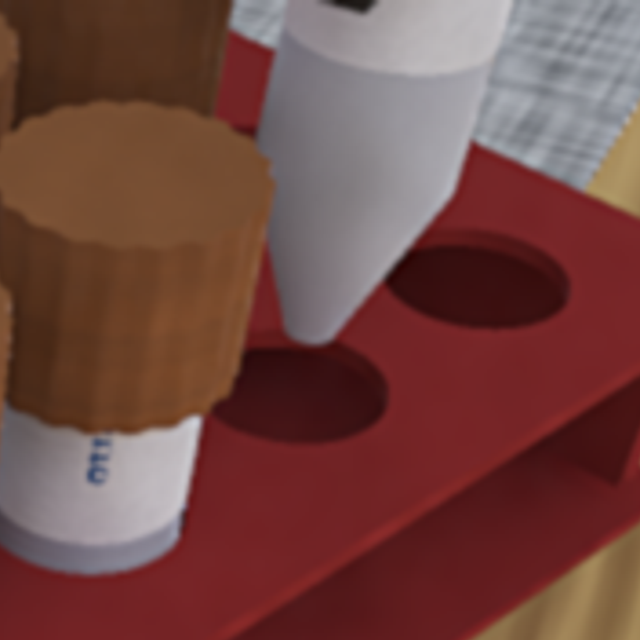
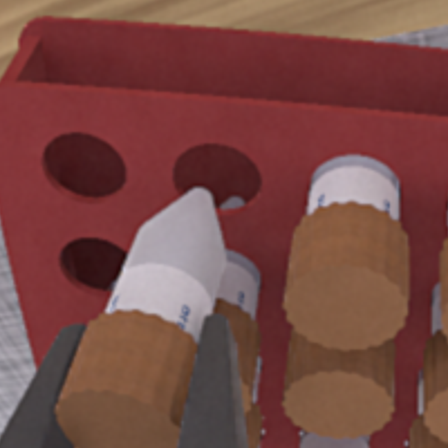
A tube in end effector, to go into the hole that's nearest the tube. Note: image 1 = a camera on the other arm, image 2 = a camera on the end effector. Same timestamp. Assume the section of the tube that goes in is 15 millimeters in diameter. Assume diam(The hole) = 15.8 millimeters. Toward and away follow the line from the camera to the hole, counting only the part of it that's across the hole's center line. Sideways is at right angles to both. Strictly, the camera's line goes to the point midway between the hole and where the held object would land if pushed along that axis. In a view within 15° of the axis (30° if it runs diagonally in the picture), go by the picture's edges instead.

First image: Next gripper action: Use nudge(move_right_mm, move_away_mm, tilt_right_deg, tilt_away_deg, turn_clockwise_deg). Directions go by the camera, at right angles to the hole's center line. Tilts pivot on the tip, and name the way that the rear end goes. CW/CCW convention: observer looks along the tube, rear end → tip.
nudge(-0.5, -2.3, -2, -4, 0)
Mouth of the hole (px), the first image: (289, 385)
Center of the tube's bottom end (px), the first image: (309, 331)
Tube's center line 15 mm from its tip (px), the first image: (357, 151)
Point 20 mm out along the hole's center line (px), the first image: (343, 154)
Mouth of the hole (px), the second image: (216, 180)
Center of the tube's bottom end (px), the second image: (200, 196)
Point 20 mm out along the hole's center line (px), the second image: (197, 261)
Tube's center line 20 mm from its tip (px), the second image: (170, 280)
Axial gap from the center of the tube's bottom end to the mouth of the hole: 4 mm
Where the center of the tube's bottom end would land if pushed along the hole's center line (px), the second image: (204, 182)
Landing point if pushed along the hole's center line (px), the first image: (299, 370)
